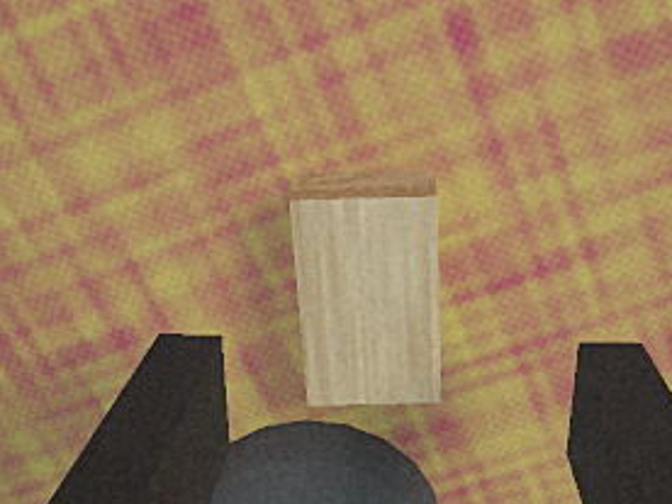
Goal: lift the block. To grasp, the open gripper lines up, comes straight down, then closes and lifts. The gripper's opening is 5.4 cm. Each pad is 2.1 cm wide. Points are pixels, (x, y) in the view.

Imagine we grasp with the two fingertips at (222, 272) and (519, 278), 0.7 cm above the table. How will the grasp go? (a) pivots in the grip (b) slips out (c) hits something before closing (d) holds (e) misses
d
